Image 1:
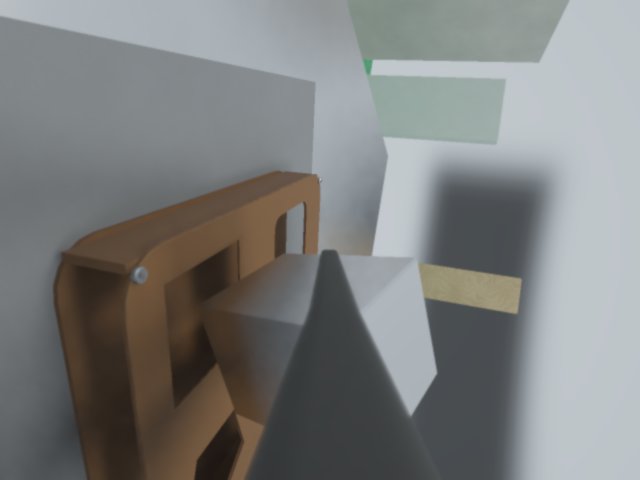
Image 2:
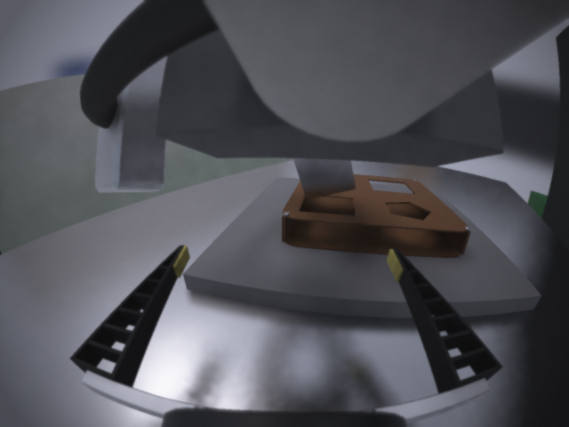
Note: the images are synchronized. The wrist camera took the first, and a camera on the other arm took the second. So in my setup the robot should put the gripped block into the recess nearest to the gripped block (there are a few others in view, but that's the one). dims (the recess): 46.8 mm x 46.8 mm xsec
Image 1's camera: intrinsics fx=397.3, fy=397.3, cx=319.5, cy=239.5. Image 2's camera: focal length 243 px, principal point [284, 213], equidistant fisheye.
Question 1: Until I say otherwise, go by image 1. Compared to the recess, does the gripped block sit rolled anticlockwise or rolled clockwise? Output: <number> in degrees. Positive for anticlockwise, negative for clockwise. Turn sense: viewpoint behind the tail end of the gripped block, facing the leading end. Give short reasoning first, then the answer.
Across its leading end, its midline runs from [244, 278] to [274, 374]
Matched to the recess, that would run from [248, 276] to [270, 377]
So it's rolled about 6° anticlockwise
=> +6
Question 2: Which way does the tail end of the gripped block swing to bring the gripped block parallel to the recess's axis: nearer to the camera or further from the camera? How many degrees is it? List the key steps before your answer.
If it were straight, the gripped block would be seen about 68° from end-on
It's seen about 44° from end-on
Its tail end leans 68 - 44 = 24° nearer to the camera, so its leading end points further from the camera
=> further, 24°
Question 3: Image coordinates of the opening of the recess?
[211, 317]
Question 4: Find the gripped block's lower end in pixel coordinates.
[260, 328]
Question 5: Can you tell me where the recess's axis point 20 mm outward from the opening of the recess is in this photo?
[260, 328]
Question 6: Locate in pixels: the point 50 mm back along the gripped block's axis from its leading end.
[383, 353]
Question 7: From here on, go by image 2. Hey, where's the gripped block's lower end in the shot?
[328, 181]
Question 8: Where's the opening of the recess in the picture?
[328, 203]
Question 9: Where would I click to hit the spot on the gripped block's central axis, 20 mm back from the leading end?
[323, 161]
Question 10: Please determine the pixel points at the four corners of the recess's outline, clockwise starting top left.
[305, 193], [352, 197], [355, 214], [298, 210]
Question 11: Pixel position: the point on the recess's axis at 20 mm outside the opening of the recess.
[329, 181]
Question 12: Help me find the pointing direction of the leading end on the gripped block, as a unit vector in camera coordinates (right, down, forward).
[0.30, 0.74, 0.60]
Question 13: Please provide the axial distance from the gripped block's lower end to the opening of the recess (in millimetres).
20.4 mm
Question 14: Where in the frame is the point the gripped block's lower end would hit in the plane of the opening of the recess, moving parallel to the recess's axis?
[327, 203]
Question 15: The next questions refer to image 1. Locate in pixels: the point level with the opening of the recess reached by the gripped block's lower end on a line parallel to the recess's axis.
[209, 317]
